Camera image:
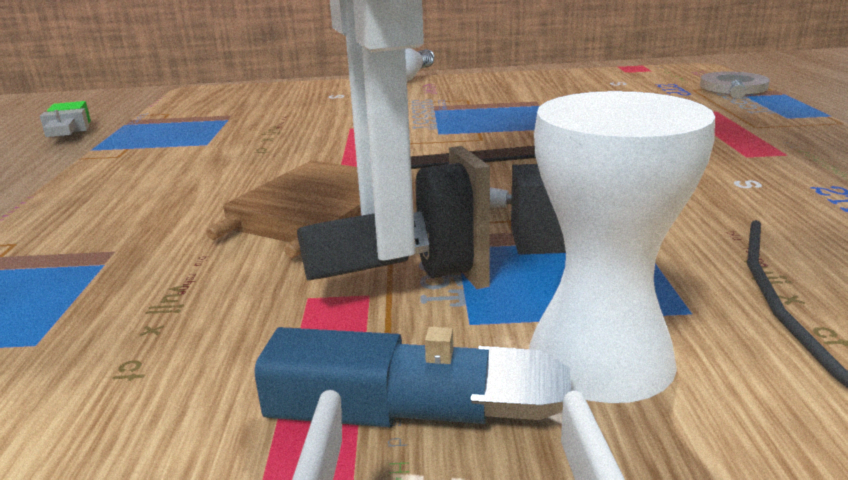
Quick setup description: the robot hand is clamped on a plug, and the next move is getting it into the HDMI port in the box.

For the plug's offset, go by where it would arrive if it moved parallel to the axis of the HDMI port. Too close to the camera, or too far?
Too close.

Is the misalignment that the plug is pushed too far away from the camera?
No

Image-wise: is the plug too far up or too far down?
Too far up

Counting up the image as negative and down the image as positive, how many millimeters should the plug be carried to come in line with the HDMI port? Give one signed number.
+2.4 mm

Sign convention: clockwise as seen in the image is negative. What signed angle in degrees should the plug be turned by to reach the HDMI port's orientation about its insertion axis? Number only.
-29

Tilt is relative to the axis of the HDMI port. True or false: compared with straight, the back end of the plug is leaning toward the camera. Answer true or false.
true
